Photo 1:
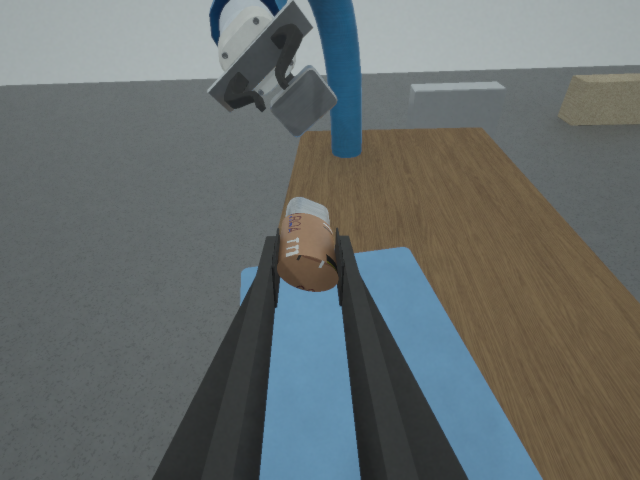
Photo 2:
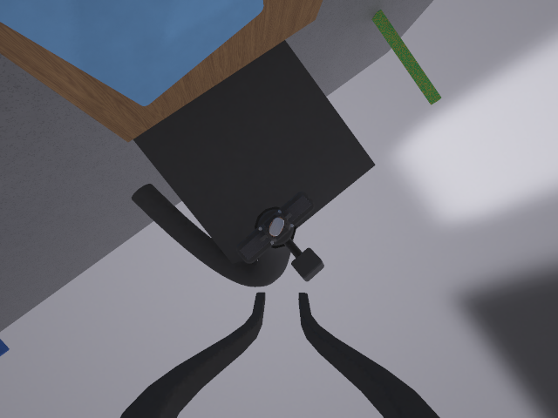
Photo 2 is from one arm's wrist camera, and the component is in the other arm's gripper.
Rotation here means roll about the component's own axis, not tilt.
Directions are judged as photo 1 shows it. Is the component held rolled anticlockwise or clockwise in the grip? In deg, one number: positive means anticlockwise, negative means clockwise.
-24

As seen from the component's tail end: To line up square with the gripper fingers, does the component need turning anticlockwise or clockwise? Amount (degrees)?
24° anticlockwise

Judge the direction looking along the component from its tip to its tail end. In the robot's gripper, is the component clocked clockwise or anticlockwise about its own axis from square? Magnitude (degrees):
24° anticlockwise
